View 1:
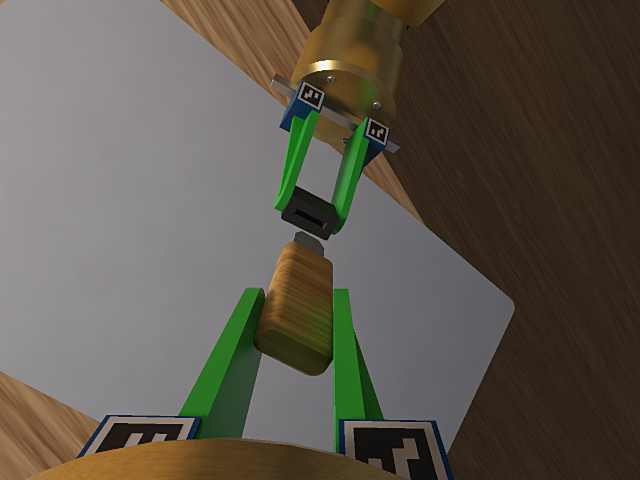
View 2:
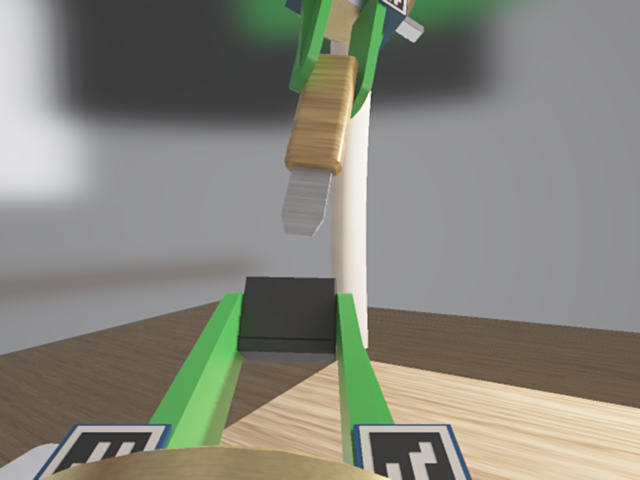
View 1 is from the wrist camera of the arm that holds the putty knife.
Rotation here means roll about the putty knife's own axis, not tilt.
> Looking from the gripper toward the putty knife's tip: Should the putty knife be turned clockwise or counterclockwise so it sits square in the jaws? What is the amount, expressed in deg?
Counterclockwise, 30 degrees

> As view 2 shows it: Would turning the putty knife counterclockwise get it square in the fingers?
No
